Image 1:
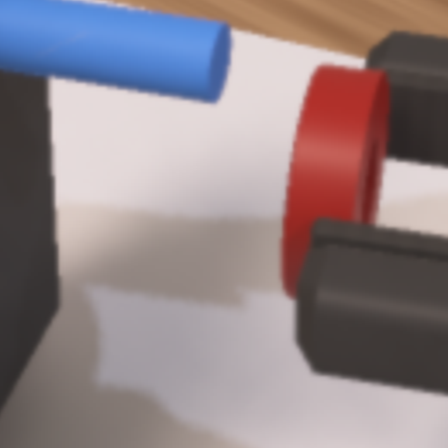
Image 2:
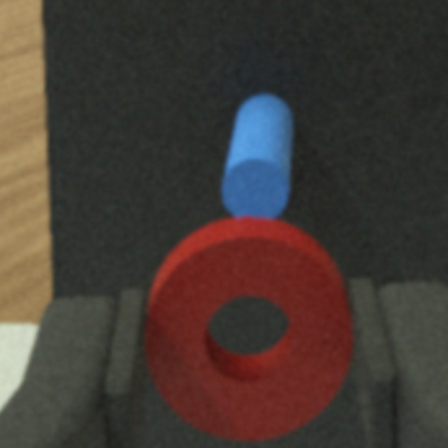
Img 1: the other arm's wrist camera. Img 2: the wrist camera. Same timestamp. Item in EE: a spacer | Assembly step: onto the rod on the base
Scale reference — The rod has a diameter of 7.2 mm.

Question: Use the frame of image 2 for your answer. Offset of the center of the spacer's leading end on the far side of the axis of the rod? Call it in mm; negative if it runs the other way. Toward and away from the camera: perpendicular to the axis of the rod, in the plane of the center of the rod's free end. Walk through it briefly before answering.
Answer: Image 2: leading end at (248, 314), rod at (255, 190)
Image 1: leading end at (304, 179), rod at (220, 63)
Let g be the gap along the axis, d the offset away from image 2's camera, and s the offset to the right in image 2
s ≈ 1.0 mm
In image 2 it looks 12.3 mm out along the axis: 0.31 g + 0.95 d - 0.01 s = 12.3
In image 1 it looks 9.0 mm out along the axis: 0.97 g + 0.1 d + 0.22 s = 9.0
Solving: g = 8.0 mm, d = 10.4 mm
=> 10.4
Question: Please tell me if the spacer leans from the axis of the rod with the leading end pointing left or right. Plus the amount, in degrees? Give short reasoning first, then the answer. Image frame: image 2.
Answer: Leading end at (248, 314)
10 mm back along its center line: (249, 357)
If it were straight, that would be at (243, 356)
The difference has a component of 6.7 px right
At about 10.25 px/mm, that's 6.7 / 10.25 = 0.7 mm
Its tail end leans asin(0.7 / 10) = 4° that way, so its leading end points left
=> 4° left
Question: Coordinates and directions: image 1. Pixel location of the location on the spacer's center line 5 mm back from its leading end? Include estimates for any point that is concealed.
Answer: (359, 187)
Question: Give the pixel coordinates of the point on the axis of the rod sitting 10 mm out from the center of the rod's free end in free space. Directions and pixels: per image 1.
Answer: (330, 81)
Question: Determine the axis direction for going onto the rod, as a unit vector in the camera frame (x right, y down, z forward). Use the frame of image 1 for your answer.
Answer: [-0.96, -0.13, 0.24]
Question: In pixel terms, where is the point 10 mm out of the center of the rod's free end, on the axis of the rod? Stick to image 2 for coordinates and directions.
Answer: (250, 222)
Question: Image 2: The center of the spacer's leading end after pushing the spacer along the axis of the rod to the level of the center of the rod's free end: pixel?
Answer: (252, 284)
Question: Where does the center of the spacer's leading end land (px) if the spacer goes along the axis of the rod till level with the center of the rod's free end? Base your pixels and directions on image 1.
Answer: (218, 164)
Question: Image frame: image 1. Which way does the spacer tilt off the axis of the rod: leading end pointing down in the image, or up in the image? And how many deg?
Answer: 1° down
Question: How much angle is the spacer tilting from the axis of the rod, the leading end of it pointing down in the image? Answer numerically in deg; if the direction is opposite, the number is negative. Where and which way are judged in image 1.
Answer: 1
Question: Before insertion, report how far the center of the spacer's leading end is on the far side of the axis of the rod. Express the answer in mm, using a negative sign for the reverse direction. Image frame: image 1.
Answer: 5.6
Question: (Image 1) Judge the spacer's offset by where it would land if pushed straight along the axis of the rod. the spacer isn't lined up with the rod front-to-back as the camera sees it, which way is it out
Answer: back, away from the camera
